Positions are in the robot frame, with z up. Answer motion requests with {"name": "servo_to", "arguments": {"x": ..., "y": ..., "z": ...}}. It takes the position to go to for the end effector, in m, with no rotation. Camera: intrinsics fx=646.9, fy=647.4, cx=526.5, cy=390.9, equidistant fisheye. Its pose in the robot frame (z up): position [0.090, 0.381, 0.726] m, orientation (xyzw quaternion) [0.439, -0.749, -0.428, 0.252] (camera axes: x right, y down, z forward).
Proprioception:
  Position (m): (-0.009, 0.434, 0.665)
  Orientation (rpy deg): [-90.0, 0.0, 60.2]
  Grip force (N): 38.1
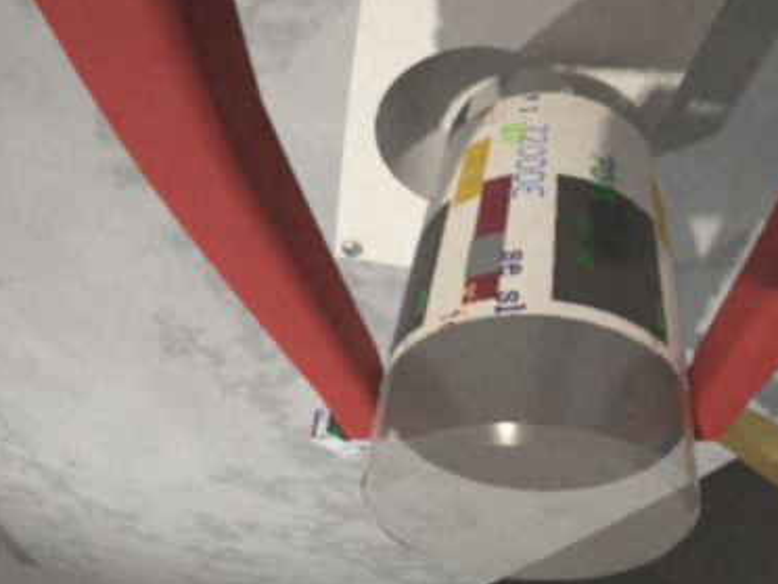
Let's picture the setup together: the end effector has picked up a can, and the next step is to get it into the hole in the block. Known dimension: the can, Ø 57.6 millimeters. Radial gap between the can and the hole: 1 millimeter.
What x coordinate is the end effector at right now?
-0.009 m
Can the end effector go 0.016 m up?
{"name": "servo_to", "arguments": {"x": -0.009, "y": 0.434, "z": 0.681}}
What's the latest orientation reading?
[-90.0, 0.0, 60.2]
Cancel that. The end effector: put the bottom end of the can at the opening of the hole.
{"name": "servo_to", "arguments": {"x": 0.003, "y": 0.450, "z": 0.660}}
